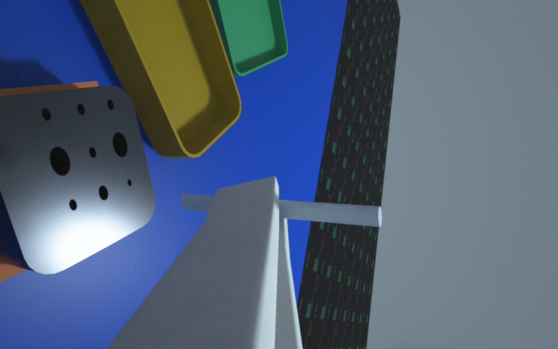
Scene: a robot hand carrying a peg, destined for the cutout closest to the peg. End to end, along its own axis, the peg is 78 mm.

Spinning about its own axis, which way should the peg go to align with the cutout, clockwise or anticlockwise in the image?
It should go clockwise.

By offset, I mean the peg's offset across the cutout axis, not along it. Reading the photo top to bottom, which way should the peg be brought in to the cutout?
Toward the top

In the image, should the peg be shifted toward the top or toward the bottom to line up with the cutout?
Toward the top

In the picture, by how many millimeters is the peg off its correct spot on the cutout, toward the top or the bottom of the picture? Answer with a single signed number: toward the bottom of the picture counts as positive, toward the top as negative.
+1.2 mm

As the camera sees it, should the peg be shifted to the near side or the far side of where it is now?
the far side

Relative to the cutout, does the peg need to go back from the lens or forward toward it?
Back from the lens, 2.7 mm.
